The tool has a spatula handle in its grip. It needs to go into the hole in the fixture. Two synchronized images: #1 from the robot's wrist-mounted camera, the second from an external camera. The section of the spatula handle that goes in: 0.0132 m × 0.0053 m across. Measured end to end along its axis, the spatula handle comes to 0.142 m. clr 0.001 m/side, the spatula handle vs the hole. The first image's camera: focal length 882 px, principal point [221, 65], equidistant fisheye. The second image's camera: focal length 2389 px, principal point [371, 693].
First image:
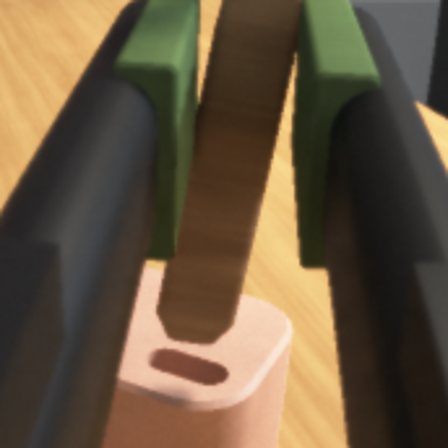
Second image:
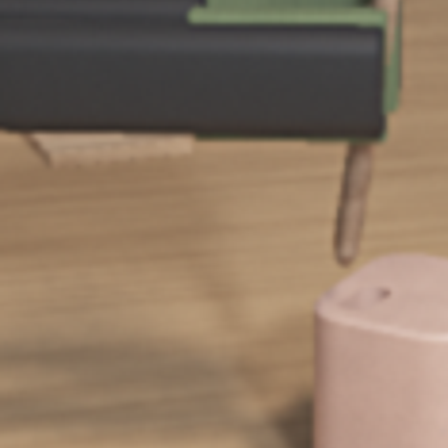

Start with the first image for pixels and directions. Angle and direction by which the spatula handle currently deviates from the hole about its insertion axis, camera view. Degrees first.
28° counterclockwise
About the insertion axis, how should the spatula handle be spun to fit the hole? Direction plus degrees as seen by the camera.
CW 28°
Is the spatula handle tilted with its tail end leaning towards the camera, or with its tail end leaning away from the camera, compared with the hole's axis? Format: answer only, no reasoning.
Away
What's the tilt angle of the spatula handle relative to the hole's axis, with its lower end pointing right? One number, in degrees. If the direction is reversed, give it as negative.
-8
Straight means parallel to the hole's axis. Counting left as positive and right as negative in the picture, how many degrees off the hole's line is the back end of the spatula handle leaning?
-8°
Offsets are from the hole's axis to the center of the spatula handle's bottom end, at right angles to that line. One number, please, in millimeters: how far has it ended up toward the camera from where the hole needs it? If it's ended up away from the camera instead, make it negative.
+4.7 mm
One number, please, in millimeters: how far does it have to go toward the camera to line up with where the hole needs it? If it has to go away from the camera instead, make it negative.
-4.7 mm
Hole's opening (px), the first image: [187, 366]
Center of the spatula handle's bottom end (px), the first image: [190, 339]
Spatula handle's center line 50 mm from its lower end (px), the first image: [254, 44]
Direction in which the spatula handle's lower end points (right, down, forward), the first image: [-0.20, 0.97, 0.13]
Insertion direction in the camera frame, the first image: [-0.07, 0.96, 0.28]
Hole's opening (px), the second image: [365, 298]
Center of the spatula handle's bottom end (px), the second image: [343, 258]
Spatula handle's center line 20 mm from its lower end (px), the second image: [357, 173]
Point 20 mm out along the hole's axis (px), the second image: [366, 209]
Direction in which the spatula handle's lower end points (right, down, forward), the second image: [-0.15, 0.77, 0.62]
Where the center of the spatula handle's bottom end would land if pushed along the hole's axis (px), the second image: [343, 298]
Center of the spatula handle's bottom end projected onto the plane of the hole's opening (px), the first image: [187, 382]
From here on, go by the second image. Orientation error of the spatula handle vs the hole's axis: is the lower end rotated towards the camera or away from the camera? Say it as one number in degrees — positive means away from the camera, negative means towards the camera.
8
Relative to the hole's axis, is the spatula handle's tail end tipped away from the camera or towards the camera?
Towards
